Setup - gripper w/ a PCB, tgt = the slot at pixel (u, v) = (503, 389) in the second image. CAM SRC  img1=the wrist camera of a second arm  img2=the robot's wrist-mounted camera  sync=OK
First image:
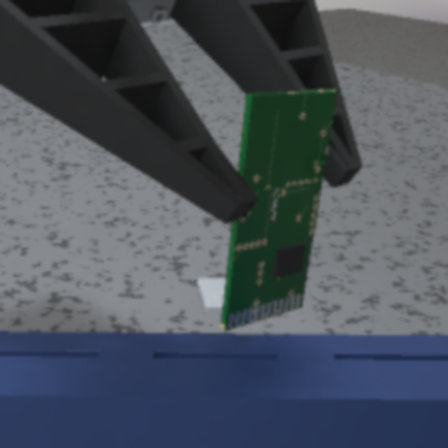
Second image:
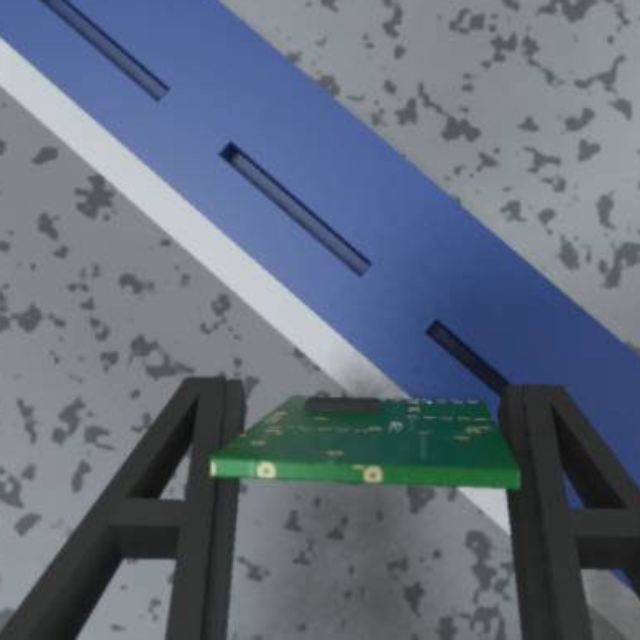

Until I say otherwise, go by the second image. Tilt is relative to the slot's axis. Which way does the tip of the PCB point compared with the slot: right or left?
Right
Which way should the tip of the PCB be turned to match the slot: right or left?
Left
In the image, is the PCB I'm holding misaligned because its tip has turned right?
Yes
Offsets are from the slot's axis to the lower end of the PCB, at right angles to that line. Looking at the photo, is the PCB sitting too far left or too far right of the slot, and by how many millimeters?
Too far left, 16 mm
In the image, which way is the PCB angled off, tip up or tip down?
Tip up
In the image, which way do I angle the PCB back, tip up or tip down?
Tip down
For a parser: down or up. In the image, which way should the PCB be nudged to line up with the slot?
up
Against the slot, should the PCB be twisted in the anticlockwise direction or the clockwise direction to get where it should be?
clockwise
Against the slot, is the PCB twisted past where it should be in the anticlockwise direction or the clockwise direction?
anticlockwise
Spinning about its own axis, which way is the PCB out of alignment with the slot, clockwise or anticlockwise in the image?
It's out anticlockwise.
